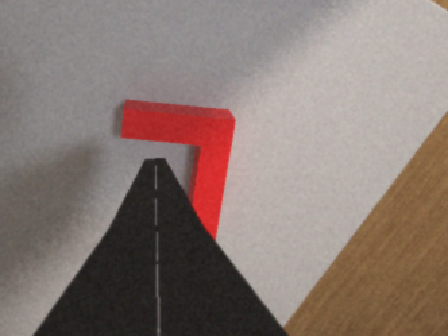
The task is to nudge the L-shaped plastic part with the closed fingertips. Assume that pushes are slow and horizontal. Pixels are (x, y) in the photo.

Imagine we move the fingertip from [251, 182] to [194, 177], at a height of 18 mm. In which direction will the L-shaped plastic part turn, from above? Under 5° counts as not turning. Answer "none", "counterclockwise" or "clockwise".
clockwise
